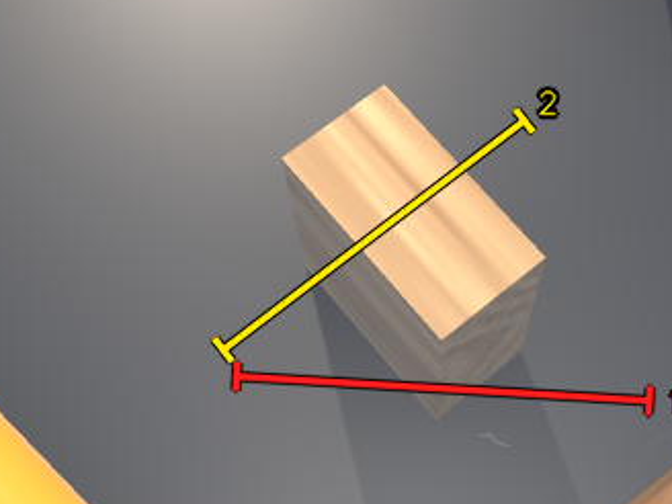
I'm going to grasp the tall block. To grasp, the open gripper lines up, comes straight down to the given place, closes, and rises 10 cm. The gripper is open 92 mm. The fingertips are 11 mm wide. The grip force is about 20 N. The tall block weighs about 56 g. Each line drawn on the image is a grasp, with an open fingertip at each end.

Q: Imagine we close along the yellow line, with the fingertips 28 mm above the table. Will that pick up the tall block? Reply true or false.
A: true
